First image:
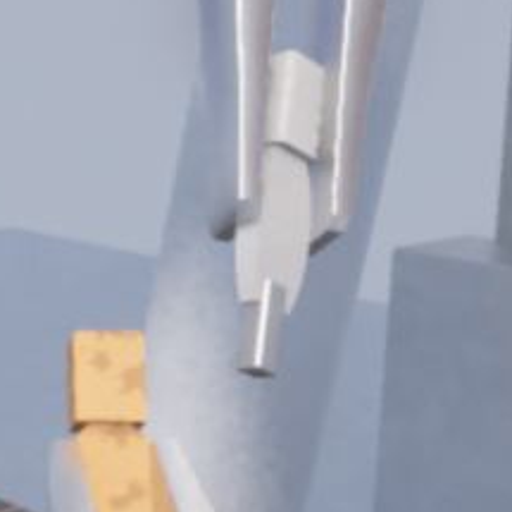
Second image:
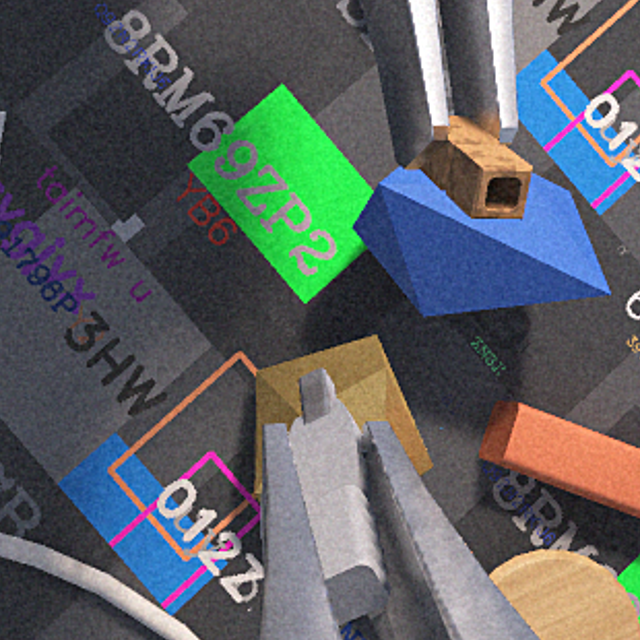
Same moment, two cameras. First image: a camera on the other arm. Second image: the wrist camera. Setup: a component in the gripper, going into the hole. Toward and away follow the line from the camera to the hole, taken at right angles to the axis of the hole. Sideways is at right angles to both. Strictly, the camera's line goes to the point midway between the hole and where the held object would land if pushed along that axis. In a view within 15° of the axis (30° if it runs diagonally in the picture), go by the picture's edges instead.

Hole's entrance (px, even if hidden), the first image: x=103, y=339
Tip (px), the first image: x=256, y=372
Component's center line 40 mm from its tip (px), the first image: x=292, y=81
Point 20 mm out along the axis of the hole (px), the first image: x=96, y=159
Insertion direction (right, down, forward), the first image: [0.00, 0.94, -0.35]
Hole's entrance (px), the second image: x=503, y=194
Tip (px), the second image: x=316, y=383
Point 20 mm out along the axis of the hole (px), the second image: x=574, y=255
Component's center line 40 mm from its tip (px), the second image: x=345, y=580
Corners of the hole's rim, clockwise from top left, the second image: x=489, y=177, x=522, y=178, x=516, y=210, x=483, y=210
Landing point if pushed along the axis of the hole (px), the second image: x=311, y=374
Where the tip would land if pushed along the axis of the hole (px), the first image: x=258, y=392
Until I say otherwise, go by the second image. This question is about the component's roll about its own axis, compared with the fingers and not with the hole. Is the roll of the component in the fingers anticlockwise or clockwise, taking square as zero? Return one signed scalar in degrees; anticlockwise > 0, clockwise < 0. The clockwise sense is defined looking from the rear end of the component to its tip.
30
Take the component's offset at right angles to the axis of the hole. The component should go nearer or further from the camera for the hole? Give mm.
Nearer, 3.7 mm.
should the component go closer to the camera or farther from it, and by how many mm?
closer to the camera, 3.7 mm
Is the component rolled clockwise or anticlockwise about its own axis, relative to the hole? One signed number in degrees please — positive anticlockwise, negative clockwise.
36
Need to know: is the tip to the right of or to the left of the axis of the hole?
Left
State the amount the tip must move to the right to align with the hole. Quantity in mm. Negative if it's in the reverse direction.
33.7
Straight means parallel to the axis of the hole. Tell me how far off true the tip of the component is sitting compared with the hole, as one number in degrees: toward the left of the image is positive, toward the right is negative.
-9°
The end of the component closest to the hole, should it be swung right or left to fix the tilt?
It should be swung left.
